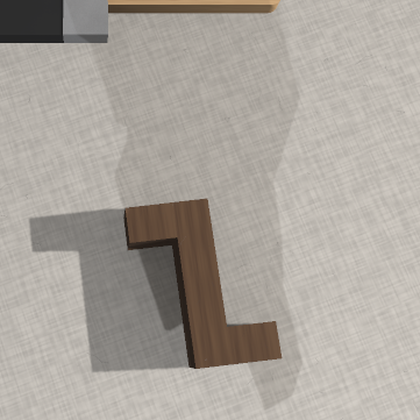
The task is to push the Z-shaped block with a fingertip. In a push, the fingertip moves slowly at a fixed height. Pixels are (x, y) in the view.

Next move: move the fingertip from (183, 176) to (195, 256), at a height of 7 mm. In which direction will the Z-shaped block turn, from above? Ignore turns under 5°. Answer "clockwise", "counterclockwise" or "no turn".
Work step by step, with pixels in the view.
In the view, it goes mostly down.
The center of mass is at (198, 284).
The push's line passes through the center of mass.
Pushing down, through the center of mass, slides it with almost no turn.
Answer: no turn
